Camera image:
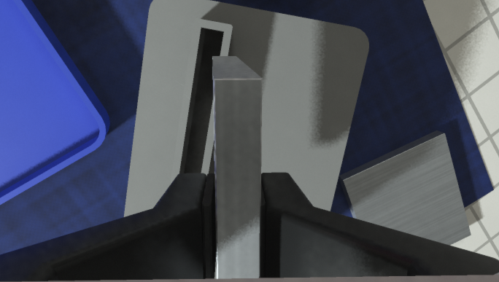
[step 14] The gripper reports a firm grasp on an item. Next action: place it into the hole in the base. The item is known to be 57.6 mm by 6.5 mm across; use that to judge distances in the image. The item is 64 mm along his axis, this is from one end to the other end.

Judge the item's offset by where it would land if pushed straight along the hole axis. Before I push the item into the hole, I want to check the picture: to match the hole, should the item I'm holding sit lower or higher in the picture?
higher

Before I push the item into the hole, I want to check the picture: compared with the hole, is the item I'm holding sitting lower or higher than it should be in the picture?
lower

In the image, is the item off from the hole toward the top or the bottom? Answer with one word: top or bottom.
bottom

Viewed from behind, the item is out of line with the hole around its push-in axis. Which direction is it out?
Counterclockwise

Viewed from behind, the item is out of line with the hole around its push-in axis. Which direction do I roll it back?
Clockwise

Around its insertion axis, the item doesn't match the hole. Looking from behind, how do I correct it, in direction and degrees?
Clockwise by 10°

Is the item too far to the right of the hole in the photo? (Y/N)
Y

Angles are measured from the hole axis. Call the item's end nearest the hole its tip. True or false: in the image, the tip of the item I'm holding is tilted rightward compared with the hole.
False
